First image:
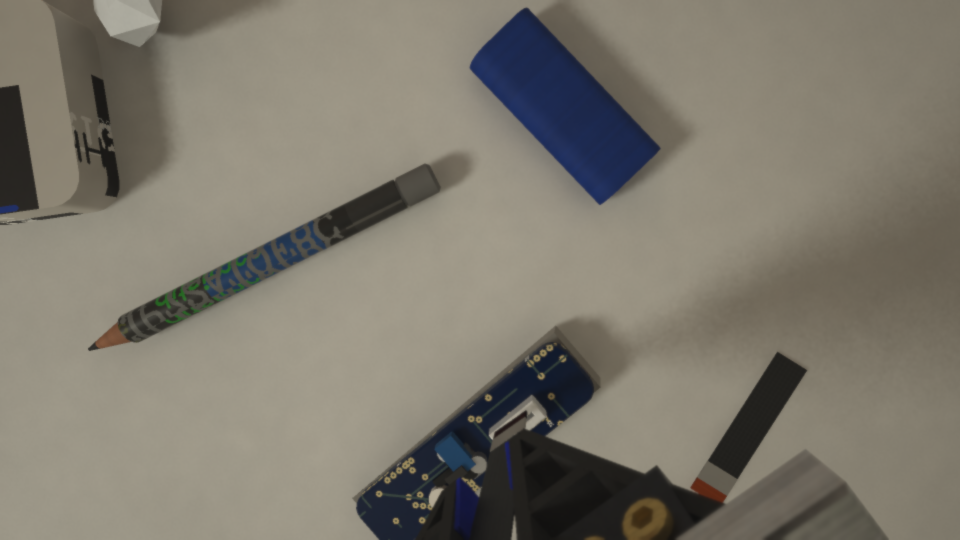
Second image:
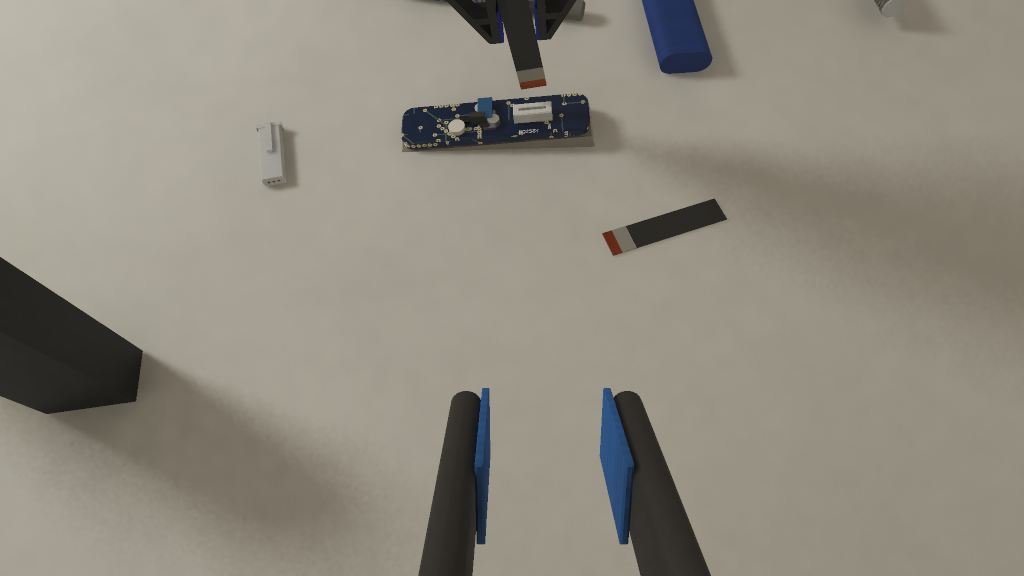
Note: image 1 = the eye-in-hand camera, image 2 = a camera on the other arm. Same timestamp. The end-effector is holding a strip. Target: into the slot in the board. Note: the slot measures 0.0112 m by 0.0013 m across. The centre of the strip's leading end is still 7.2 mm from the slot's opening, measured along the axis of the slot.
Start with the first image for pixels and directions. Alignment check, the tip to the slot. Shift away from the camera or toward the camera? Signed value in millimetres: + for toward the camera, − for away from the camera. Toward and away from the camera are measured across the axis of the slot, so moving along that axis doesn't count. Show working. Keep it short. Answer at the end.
The first image: tip at [511, 422], slot at [517, 426]
The second image: tip at [533, 87], slot at [532, 107]
Let g be the gap along the axis, d the offset away from the first image's camera, and s the offset to the right in the first image
s ≈ -1.8 mm
In the first image it looks -1.2 mm out along the axis: 0.38 g + 0.93 d + 0.02 s = -1.2
In the second image it looks 8.1 mm out along the axis: 0.68 g - 0.55 d - 0.48 s = 8.1
Solving: g = 7.2 mm, d = -4.2 mm
So: -4.2
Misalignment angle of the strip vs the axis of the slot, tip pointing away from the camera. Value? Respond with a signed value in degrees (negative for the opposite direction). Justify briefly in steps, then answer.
If it were straight, the strip would be seen about 22° from end-on
It's seen about 27° from end-on
Its back end leans 27 - 22 = 5° away from the camera, so its tip points toward the camera
So: -5
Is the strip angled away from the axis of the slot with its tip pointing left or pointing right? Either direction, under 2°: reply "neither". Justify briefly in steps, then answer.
Tip at [511, 422]
30 mm back along its center line: [498, 489]
If it were straight, that would be at [510, 479]
The difference has a component of 12.1 px left
At about 4.92 px/mm, that's 12.1 / 4.92 = 2.5 mm
Its back end leans asin(2.5 / 30) = 5° that way, so its tip points right
So: Right
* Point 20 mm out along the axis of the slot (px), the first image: [518, 459]
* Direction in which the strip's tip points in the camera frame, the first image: [0.15, -0.16, 0.98]
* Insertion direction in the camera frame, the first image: [0.07, -0.08, 0.99]
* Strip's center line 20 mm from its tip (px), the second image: [524, 49]
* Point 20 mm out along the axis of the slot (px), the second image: [529, 71]
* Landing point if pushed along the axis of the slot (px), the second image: [534, 99]
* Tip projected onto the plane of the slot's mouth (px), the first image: [511, 412]
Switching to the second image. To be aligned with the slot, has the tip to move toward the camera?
Yes
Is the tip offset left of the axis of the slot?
No
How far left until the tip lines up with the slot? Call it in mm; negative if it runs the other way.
1.4
